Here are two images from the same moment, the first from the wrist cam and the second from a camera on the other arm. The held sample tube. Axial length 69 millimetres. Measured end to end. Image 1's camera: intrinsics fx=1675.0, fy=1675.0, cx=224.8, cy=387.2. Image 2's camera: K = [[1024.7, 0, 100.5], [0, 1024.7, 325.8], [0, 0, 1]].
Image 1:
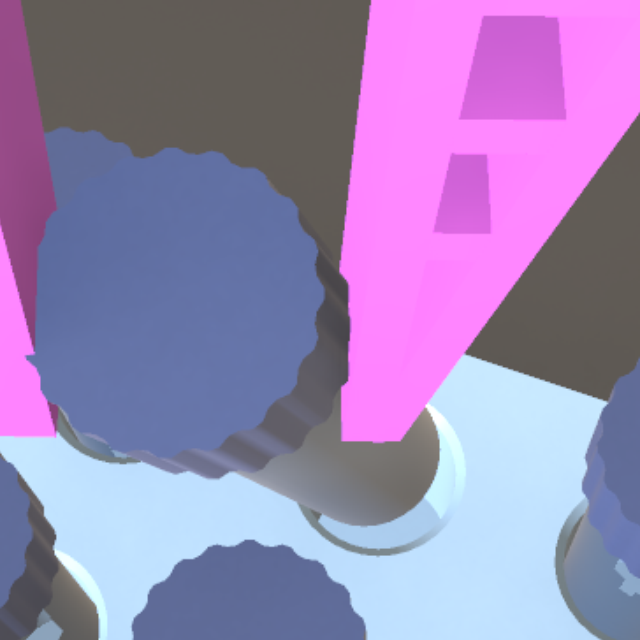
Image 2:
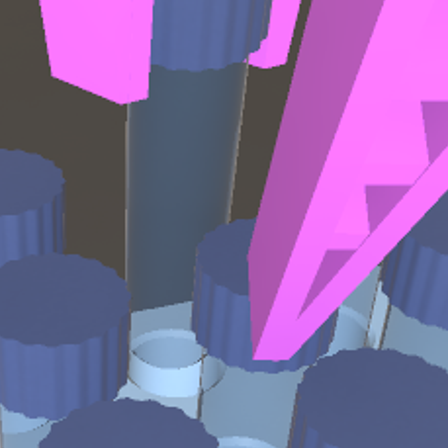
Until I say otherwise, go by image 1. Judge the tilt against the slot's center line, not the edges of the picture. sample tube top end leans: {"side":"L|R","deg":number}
{"side":"L","deg":9}

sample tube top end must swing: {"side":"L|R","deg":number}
{"side":"R","deg":9}

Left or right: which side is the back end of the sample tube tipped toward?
Left

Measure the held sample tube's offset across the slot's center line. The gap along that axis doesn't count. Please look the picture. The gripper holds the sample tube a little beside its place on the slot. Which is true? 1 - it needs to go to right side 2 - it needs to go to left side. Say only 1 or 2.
1

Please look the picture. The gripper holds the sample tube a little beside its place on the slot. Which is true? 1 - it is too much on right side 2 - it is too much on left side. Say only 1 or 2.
2

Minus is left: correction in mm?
1.1 mm

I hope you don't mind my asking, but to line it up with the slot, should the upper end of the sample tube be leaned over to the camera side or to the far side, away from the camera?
Far side
